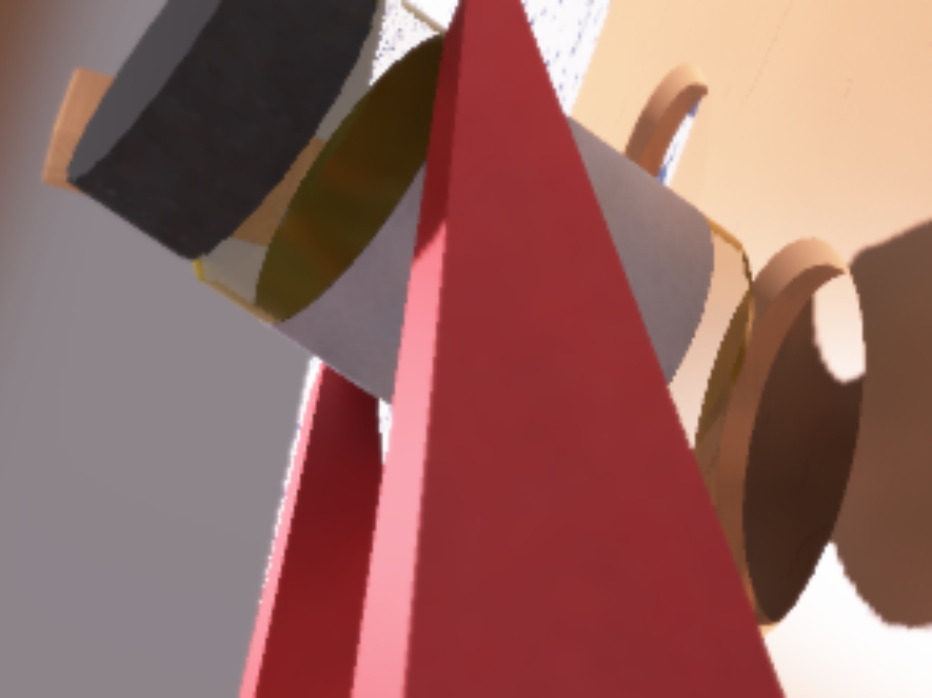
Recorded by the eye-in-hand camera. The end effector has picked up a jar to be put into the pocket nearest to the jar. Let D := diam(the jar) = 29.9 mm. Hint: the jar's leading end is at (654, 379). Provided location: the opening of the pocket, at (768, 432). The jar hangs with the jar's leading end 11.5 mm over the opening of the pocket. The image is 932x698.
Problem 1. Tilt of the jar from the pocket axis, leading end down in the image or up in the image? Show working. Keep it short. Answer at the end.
Leading end at (654, 379)
50 mm back along its center line: (213, 74)
If it were straight, that would be at (129, 227)
The difference has a component of 165.6 px up in the image
At about 11.65 px/mm, that's 165.6 / 11.65 = 14.2 mm
Its rear end leans asin(14.2 / 50) = 16° that way, so its leading end points down in the image
=> Down

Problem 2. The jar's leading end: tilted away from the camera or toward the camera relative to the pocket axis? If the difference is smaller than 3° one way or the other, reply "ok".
Away

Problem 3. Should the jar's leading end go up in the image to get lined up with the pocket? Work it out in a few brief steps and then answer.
Leading end at (654, 379), pocket at (768, 432)
Gap along the axis ≈ 11.5 mm
Pushed straight in, it lands at (770, 412)
Its miss has a component of 19.9 px up in the image
Scale that way ≈ 11.16 px/mm
Offset = 19.9 / 11.16 = 1.8 mm
=> No

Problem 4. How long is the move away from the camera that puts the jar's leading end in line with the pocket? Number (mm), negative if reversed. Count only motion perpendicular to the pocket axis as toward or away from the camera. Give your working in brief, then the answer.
Leading end at (654, 379), pocket at (768, 432)
Gap along the axis ≈ 11.5 mm
Pushed straight in, it lands at (770, 412)
Its miss has a component of 2.3 px away from the camera
Scale that way ≈ 4.29 px/mm
Offset = 2.3 / 4.29 = 0.5 mm
=> -0.5

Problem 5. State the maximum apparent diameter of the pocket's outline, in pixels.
366

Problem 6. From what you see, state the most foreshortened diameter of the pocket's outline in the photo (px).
141

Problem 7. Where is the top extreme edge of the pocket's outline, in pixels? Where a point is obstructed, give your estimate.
(806, 258)

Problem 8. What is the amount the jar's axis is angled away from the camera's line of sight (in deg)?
62

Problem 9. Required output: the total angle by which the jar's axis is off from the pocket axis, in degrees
19
